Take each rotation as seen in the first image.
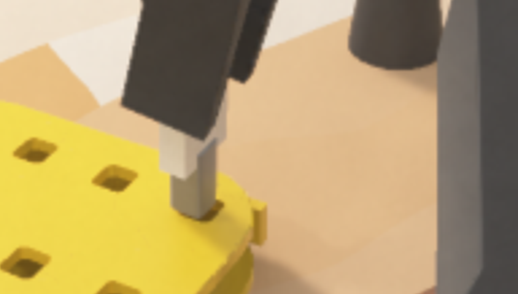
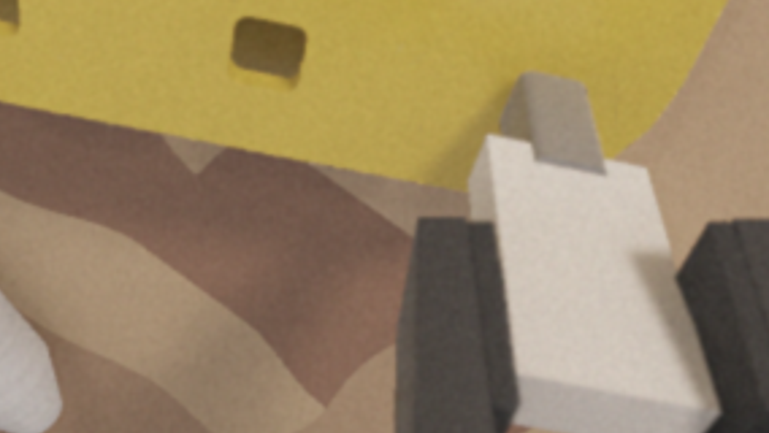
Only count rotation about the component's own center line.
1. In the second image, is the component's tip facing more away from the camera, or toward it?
Away

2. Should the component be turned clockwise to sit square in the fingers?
No

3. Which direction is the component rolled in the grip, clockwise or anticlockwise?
Clockwise
